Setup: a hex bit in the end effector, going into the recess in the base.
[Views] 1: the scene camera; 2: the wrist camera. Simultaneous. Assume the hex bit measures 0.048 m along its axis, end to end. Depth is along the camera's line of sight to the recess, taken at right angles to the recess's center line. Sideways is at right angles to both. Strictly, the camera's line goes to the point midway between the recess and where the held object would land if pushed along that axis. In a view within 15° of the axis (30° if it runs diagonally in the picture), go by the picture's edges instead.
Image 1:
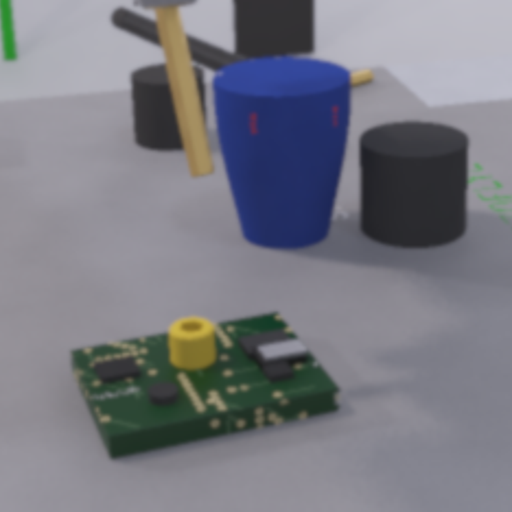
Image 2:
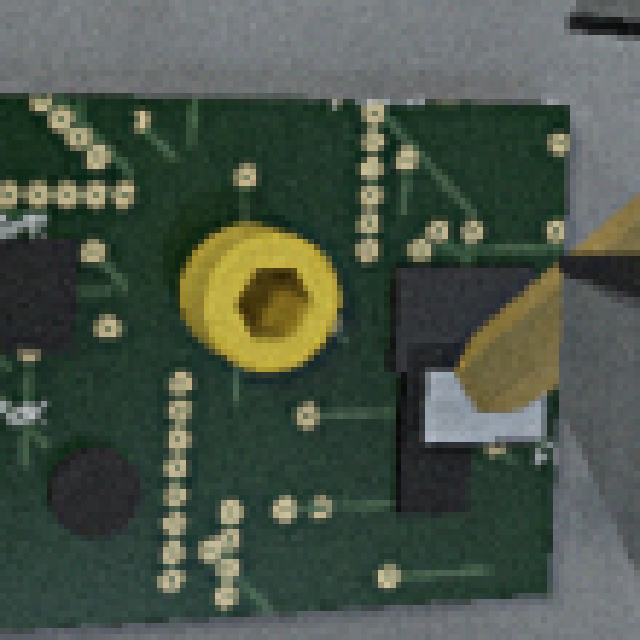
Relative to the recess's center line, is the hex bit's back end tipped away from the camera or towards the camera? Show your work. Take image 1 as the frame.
If it were straight, the hex bit would be seen about 69° from end-on
It's seen about 87° from end-on
Its back end leans 87 - 69 = 18° away from the camera, so its tip points towards the camera
Answer: away
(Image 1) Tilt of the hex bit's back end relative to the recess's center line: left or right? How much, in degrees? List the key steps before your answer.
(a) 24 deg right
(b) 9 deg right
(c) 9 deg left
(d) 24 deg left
Tip at x=203, y=175
20 mm back along its center line: x=178, y=60
If it were straight, that would be at x=197, y=62
The difference has a component of 19.7 px left
At about 6.01 px/mm, that's 19.7 / 6.01 = 3.3 mm
Its back end leans asin(3.3 / 20) = 9° that way, so its tip points right
Answer: c
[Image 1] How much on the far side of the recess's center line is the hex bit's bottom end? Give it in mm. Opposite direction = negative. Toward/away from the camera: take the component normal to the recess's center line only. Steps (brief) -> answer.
Image 1: tip at x=203, y=175, recess at x=191, y=326
Image 2: tip at x=495, y=374, recess at x=274, y=303
Let g be the gap along the axis, d the offset away from image 1's camera, and s the offset to the right in image 1
s ≈ 3.4 mm
In image 1 it looks 25.3 mm out along the axis: 0.89 g + 0.46 d = 25.3
In image 2 it looks -1.5 mm across the axis (down is positive): -0.99 d - 0.17 s = -1.5
Solving: g = 27.9 mm, d = 0.9 mm
Answer: 0.9
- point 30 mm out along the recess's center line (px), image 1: x=182, y=167
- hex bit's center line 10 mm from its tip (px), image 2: x=552, y=330
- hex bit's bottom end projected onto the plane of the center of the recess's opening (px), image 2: x=333, y=303
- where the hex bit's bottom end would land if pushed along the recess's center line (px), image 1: x=210, y=323
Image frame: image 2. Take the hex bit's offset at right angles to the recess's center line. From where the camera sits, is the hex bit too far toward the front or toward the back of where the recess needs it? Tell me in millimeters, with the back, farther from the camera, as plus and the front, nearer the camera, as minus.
+3.2 mm
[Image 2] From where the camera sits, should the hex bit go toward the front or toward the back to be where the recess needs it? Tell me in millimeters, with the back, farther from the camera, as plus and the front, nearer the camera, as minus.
-3.2 mm
